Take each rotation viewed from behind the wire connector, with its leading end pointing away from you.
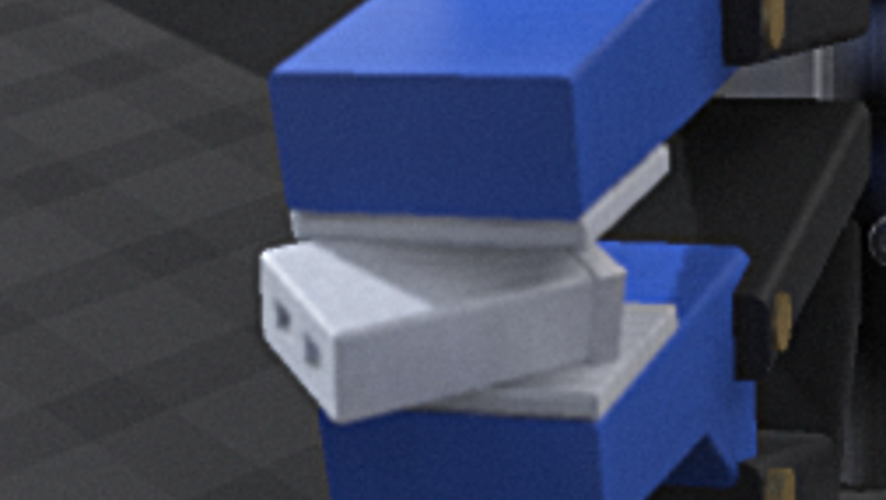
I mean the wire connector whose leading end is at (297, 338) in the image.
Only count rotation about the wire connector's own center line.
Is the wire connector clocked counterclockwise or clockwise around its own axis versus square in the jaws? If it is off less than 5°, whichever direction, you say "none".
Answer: Counterclockwise
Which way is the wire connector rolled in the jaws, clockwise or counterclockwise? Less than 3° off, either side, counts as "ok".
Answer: Counterclockwise
